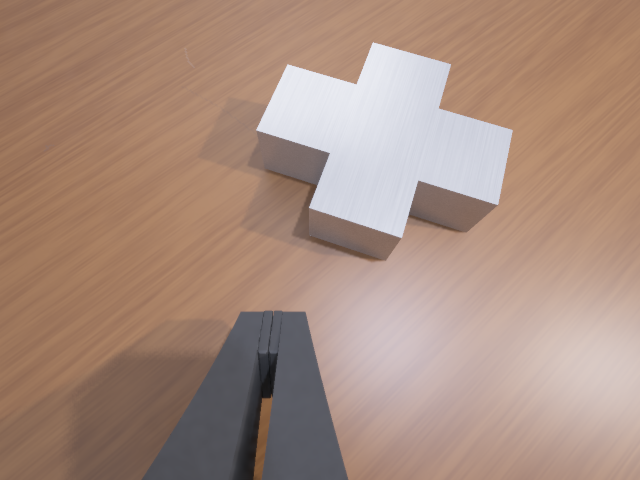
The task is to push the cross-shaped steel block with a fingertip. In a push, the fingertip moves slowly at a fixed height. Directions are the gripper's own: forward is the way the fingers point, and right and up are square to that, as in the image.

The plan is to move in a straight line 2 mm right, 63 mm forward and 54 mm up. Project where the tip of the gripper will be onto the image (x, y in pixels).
(288, 97)

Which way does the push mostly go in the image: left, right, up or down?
up

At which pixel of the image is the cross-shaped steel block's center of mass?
(379, 150)

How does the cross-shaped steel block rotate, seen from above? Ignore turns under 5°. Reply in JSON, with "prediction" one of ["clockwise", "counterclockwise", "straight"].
{"prediction": "clockwise"}
